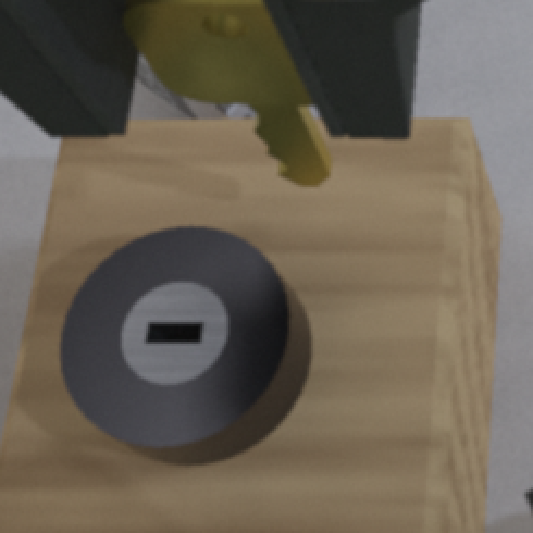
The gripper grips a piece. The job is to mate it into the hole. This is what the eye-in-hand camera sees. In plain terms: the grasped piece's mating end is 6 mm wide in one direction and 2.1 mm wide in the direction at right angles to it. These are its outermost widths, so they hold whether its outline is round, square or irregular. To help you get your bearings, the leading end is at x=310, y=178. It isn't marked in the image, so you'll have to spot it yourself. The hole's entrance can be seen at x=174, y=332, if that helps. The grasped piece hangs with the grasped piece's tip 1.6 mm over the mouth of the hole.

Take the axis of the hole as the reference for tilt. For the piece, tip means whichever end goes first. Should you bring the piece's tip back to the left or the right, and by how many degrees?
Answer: The right, 3°
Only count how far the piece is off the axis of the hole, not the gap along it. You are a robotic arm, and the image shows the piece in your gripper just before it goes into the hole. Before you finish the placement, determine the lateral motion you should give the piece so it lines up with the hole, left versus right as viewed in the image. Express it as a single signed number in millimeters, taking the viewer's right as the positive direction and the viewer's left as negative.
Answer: -14.3 mm
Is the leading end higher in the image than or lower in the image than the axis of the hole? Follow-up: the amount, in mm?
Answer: higher, 17.9 mm
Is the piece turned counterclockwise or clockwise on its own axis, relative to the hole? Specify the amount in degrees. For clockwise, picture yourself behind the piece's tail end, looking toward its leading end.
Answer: 0 degrees
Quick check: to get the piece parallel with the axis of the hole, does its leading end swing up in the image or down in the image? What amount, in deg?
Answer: 0 degrees
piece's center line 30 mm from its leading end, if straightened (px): x=224, y=40
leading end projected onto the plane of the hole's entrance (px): x=314, y=184
